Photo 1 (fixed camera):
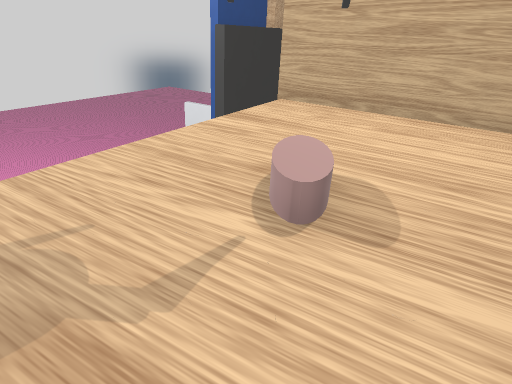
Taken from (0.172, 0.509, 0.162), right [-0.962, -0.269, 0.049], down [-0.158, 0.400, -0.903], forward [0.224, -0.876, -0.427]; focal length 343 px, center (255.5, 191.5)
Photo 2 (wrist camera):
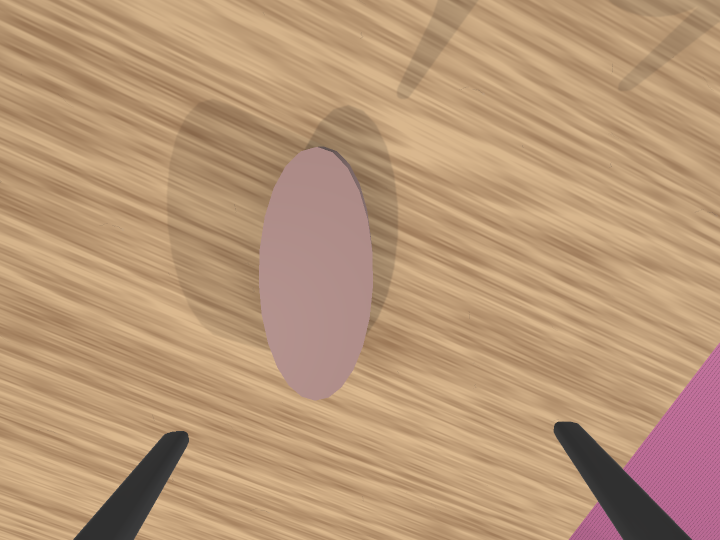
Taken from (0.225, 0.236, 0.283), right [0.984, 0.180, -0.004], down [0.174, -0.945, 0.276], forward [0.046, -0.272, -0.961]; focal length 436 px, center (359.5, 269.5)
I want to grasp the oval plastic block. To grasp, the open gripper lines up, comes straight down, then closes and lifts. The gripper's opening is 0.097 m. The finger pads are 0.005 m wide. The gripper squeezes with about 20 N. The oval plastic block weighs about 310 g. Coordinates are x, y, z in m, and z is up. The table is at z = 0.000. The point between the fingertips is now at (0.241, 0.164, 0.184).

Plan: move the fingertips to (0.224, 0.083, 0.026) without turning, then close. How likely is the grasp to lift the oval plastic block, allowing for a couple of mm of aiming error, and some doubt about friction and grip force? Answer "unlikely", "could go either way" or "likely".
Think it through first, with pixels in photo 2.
Open fingertips: (246, 382) and (392, 378)
Their height above the table: 0.026 m
Way in: clear.
The fingers overlap it by 0.017 m from their tips.
They only catch its edge, so the first finger pushes it aside.
Answer: unlikely
